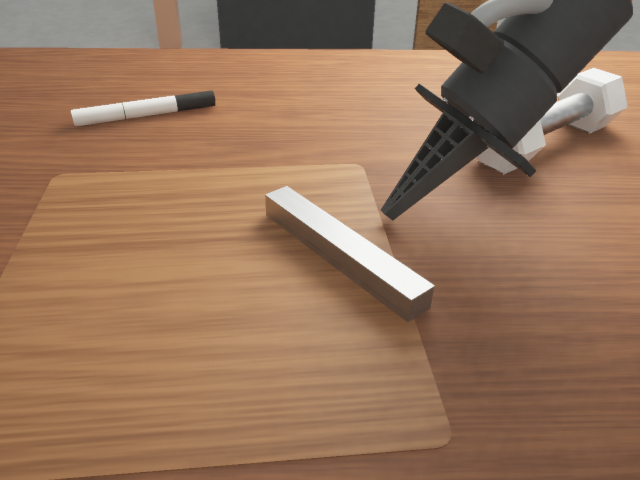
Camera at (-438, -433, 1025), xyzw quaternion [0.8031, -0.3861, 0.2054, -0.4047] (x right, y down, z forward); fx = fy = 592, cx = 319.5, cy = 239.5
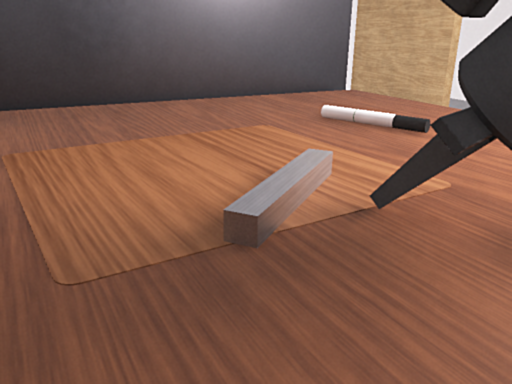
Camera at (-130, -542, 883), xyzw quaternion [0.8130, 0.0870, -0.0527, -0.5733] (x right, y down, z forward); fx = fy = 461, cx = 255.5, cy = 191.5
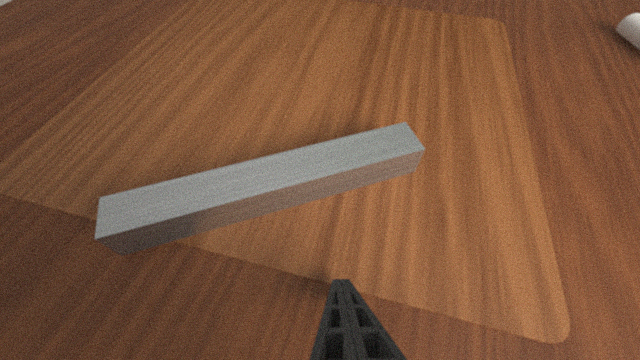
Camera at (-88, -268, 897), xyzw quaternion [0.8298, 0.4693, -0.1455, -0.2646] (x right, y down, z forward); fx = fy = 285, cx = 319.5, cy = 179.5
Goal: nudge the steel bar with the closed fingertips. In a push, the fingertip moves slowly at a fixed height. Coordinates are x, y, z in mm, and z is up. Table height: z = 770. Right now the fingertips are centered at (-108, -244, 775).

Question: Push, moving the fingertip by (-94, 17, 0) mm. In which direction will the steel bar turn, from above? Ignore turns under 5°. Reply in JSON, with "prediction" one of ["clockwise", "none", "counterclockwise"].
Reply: {"prediction": "counterclockwise"}

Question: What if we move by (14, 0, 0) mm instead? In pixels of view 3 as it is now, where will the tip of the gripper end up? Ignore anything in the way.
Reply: (360, 324)

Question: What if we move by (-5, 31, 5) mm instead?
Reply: (394, 240)
